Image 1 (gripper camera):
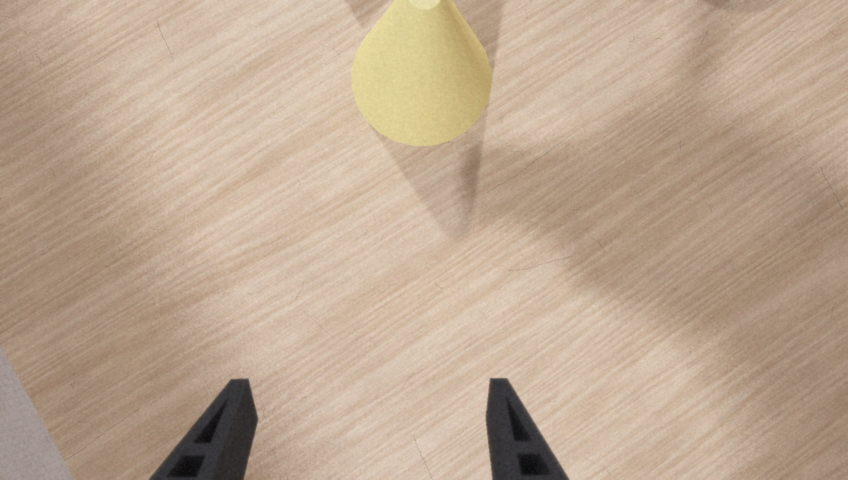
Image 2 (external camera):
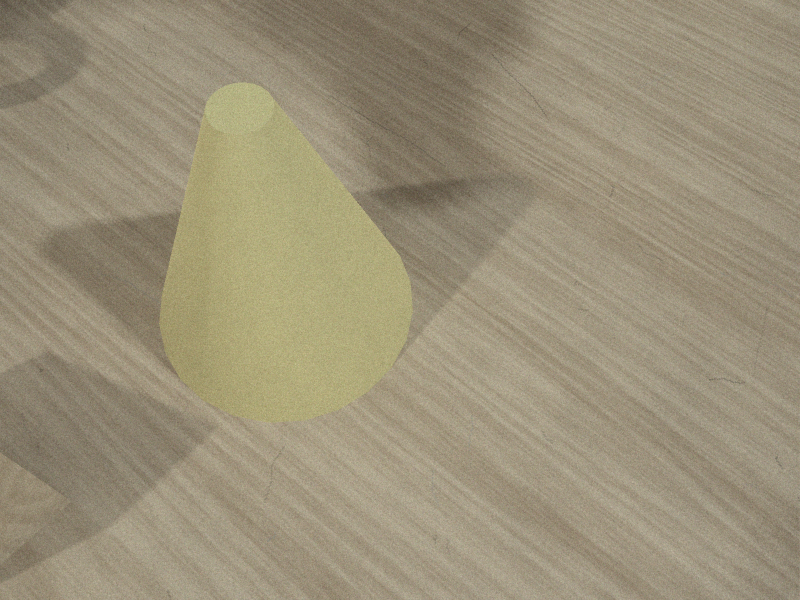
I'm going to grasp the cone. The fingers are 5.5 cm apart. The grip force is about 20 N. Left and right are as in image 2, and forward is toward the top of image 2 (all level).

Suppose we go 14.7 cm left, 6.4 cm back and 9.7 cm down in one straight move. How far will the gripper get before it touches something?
About 14.2 cm
